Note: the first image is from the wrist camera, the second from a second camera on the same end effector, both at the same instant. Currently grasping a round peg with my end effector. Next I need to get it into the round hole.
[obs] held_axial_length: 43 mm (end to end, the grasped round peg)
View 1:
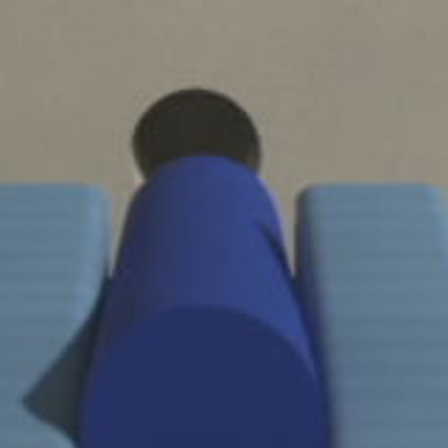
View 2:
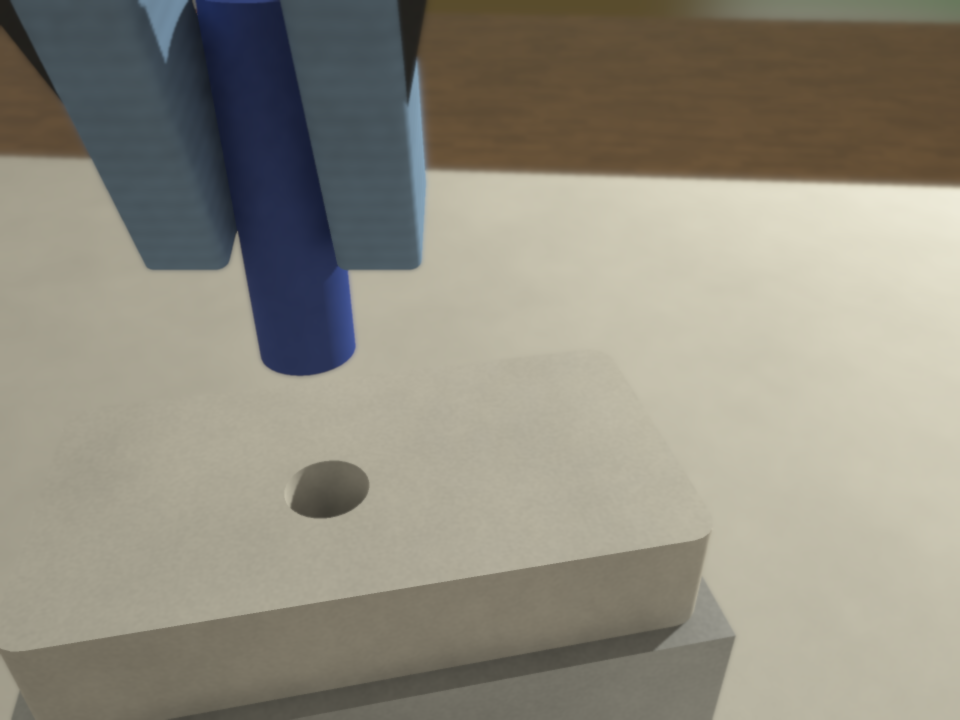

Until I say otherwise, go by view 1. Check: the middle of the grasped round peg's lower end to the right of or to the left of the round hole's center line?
right
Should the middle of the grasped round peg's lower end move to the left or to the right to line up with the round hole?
left
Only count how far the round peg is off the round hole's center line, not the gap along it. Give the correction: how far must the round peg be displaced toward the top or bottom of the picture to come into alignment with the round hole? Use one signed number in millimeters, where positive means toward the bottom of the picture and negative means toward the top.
-1.7 mm
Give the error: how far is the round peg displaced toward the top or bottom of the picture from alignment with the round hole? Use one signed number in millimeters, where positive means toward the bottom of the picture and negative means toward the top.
+1.7 mm
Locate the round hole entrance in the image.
[195, 154]
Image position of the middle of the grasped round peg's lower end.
[201, 233]
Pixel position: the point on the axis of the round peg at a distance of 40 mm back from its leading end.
[201, 403]
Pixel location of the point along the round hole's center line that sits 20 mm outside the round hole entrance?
[194, 196]
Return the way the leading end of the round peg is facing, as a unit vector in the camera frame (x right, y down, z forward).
[0.00, -0.01, 1.00]
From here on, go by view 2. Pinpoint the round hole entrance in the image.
[327, 488]
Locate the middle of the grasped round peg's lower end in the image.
[308, 349]
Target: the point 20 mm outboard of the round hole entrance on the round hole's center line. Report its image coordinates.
[311, 381]
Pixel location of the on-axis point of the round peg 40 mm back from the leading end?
[262, 27]
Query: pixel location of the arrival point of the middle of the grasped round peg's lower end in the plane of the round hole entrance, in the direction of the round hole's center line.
[329, 496]
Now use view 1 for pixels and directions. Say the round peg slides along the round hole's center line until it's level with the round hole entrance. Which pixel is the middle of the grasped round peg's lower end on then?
[201, 171]
